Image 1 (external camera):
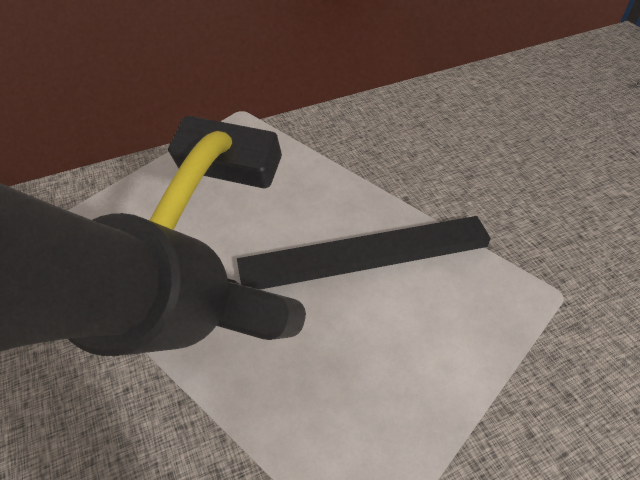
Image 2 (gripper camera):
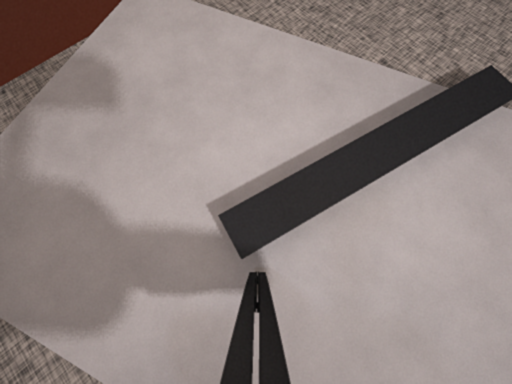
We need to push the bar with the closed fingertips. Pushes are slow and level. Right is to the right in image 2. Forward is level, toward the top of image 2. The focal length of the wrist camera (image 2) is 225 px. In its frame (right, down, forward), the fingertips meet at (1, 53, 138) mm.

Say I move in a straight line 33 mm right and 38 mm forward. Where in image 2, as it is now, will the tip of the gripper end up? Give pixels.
(306, 217)

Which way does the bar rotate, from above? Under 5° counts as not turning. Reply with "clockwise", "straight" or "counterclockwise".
straight
